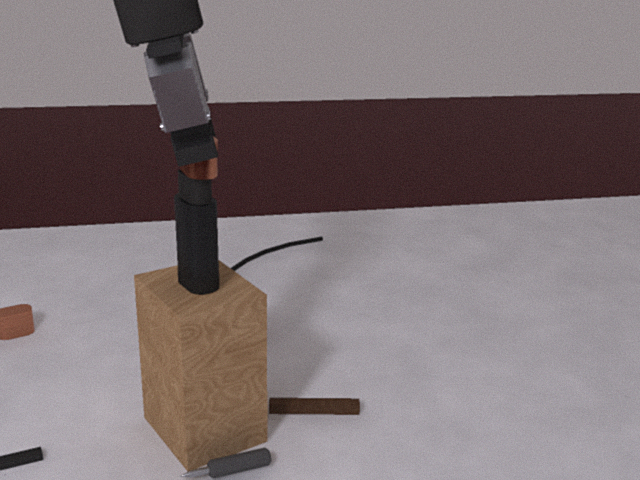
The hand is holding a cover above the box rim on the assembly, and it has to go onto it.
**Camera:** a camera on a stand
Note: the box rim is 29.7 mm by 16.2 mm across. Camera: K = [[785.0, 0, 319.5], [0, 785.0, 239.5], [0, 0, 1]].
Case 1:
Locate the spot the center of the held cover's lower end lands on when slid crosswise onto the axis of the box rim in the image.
(194, 170)
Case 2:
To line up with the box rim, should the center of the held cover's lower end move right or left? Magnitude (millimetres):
Left, 2.7 mm
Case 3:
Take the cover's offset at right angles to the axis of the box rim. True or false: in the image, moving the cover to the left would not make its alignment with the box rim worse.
True
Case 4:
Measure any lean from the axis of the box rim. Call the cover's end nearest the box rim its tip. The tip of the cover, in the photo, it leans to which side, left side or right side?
left
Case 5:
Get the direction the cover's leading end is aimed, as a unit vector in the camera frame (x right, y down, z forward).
[-0.07, 0.93, 0.36]
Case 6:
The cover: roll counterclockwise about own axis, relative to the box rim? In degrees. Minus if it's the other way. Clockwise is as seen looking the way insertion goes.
-8
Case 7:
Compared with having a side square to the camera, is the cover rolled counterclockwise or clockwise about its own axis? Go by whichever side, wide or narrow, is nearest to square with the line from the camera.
Counterclockwise
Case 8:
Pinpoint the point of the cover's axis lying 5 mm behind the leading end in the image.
(198, 165)
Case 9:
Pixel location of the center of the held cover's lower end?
(198, 172)
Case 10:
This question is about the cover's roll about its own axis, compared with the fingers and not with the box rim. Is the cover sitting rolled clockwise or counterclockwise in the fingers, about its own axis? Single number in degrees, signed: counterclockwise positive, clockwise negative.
+18
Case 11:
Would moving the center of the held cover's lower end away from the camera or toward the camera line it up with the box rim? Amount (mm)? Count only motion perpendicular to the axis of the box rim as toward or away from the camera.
Can't tell exactly from this view: somewhere between 2.0 mm away and 12.0 mm away. I'd look again from closer, or from another side.
